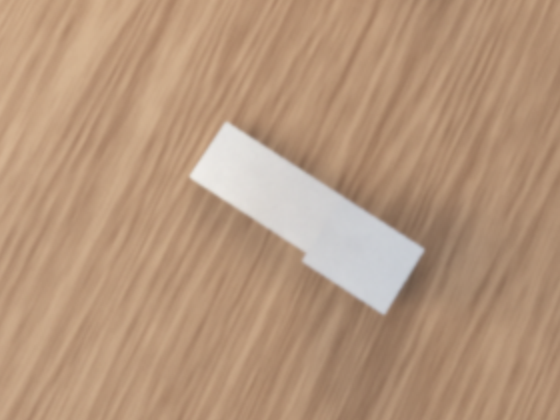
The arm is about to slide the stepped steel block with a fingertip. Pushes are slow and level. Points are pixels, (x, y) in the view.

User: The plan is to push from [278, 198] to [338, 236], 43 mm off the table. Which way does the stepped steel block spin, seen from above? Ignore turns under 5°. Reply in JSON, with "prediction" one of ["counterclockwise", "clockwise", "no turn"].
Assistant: {"prediction": "no turn"}
